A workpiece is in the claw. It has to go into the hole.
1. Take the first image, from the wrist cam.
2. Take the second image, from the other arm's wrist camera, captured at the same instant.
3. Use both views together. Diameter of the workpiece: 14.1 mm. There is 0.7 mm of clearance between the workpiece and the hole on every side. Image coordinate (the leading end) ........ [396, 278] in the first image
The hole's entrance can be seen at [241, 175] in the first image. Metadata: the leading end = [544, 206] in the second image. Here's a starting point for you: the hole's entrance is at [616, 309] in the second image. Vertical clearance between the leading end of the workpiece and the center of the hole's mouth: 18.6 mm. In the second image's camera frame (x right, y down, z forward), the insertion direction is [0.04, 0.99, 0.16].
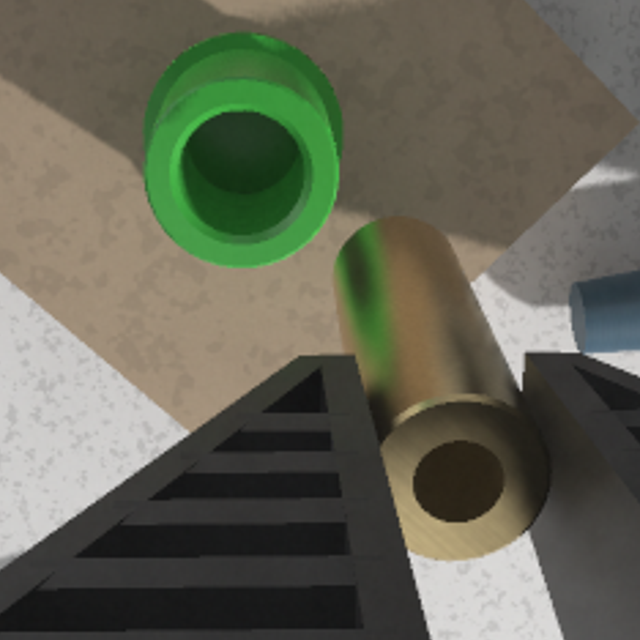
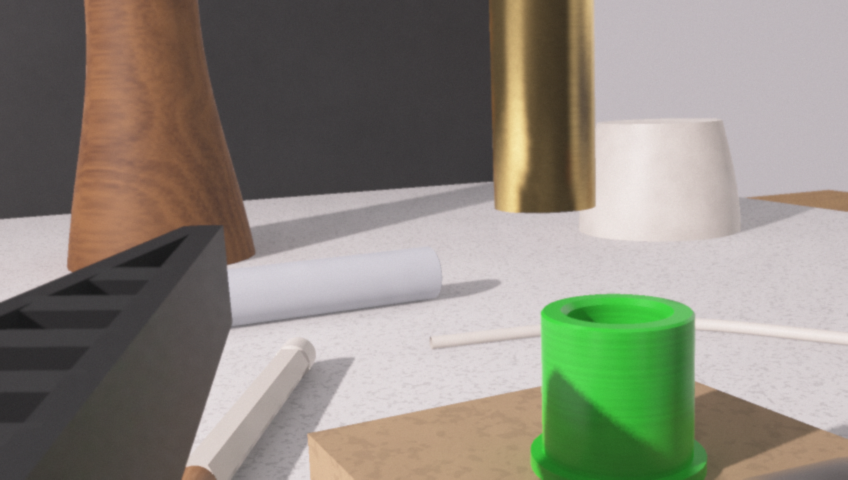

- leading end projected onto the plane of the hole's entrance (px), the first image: [381, 232]
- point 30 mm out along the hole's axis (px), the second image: [616, 117]
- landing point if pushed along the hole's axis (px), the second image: [546, 335]
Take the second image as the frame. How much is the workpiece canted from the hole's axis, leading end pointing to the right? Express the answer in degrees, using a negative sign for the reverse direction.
0
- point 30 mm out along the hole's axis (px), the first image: [237, 244]
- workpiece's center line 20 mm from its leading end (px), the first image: [415, 341]
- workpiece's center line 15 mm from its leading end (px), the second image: [543, 97]
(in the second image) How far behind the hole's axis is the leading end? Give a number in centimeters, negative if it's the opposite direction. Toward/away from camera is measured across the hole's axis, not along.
-1.56
